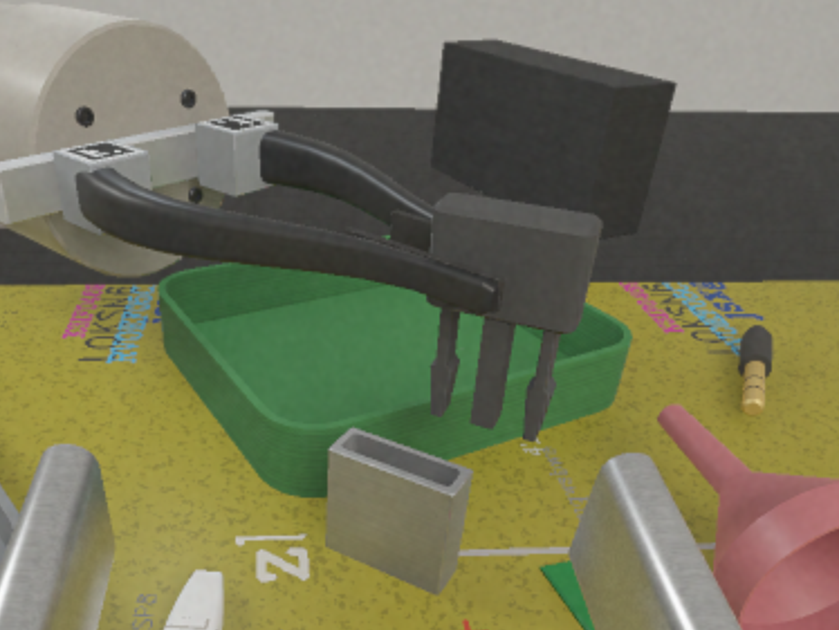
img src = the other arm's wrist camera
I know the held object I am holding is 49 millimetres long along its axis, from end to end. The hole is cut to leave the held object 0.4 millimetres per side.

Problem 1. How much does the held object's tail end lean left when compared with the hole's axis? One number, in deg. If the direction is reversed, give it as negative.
+1

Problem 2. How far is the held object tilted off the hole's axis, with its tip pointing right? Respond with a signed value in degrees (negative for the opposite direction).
+1

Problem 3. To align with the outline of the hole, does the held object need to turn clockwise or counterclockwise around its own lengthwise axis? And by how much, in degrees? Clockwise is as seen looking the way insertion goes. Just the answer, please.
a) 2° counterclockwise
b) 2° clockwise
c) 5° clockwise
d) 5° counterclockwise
c

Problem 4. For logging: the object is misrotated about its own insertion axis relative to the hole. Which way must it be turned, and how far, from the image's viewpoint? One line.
clockwise 5 degrees

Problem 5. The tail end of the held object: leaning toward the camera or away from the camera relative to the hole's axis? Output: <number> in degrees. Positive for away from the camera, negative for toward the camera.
-4

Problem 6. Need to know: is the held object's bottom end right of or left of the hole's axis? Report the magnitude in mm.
right, 17.9 mm

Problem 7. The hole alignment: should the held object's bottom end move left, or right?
left

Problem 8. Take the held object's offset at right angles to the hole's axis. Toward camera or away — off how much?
9.7 mm away from the camera.

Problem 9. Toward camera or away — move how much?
9.7 mm toward the camera.

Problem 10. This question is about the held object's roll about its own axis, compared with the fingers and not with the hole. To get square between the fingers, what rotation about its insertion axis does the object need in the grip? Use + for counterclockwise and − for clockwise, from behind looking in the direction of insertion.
-16°

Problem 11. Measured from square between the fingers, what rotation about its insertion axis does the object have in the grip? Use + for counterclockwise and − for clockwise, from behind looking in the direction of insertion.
16°

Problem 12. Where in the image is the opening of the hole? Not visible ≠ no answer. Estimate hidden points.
(399, 458)

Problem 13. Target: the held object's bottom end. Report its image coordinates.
(485, 420)

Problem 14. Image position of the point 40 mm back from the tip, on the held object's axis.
(509, 256)

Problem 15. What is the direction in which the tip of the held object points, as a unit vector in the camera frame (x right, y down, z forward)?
[0.02, 0.77, 0.63]

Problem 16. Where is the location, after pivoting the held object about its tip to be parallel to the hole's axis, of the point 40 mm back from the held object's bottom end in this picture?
(515, 251)

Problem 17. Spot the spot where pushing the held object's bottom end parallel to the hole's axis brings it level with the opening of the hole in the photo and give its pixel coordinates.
(480, 445)
